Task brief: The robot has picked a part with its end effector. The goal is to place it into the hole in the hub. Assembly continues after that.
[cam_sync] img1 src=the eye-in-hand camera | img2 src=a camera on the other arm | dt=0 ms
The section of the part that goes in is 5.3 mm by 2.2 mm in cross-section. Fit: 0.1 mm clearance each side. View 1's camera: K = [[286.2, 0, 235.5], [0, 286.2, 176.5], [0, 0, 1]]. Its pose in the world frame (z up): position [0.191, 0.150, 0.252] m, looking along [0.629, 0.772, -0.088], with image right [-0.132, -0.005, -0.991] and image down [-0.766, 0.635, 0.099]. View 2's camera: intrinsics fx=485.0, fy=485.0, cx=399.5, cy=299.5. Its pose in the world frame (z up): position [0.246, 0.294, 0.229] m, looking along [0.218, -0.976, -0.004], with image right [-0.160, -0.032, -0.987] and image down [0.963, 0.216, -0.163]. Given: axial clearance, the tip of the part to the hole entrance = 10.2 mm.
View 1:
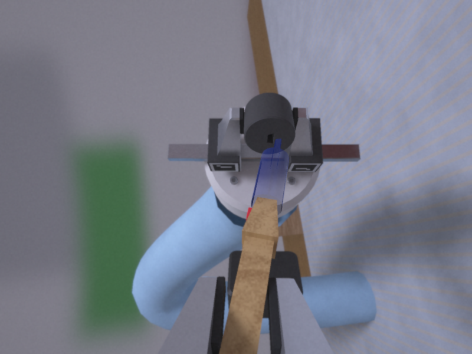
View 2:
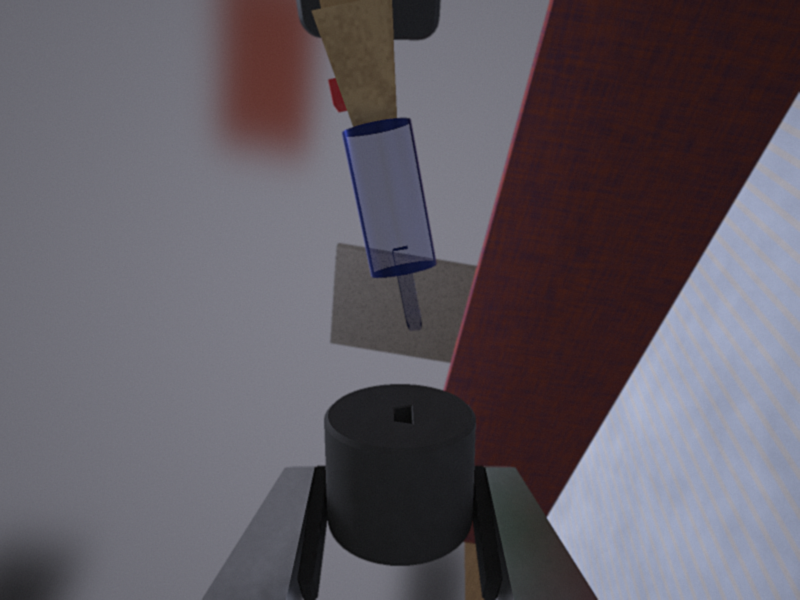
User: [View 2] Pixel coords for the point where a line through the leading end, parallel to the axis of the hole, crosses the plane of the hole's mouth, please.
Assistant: (414, 391)
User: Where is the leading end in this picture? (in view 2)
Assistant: (415, 327)
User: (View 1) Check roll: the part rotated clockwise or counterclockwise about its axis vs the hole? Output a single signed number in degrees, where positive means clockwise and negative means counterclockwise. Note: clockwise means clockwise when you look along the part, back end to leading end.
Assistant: 0
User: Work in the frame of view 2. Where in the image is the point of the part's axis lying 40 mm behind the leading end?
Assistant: (359, 40)
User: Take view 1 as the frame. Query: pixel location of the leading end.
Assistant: (278, 142)
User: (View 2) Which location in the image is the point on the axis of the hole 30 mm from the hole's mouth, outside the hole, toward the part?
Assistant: (403, 191)
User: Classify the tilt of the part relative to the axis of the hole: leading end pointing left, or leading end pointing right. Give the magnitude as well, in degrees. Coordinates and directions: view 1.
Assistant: right, 11°
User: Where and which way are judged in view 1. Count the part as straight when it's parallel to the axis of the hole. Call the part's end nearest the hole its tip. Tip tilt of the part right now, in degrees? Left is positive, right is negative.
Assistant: -11°
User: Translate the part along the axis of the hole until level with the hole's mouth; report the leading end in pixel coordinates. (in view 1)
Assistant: (276, 124)
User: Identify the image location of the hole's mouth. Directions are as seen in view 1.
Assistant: (270, 138)
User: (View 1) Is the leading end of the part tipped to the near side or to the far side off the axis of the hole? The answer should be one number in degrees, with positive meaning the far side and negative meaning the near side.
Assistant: 2
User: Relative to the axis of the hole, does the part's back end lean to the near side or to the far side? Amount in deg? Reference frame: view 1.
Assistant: near side, 2°
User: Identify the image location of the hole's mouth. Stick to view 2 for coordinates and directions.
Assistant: (403, 413)
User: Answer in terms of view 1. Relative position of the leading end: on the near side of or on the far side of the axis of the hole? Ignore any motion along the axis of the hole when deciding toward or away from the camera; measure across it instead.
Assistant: near side
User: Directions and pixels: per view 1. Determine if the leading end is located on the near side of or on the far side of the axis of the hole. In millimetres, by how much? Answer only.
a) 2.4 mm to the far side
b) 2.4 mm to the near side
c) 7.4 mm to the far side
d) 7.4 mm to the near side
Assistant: d
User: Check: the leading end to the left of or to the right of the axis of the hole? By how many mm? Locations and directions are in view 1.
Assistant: right, 2.9 mm
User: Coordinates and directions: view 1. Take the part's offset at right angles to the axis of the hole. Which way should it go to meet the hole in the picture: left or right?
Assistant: Left
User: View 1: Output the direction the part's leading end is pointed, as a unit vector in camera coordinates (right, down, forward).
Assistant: [0.22, -0.75, 0.62]
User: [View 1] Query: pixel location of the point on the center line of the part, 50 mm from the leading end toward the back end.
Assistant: (254, 272)
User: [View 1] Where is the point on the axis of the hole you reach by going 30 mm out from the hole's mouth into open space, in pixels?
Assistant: (274, 198)
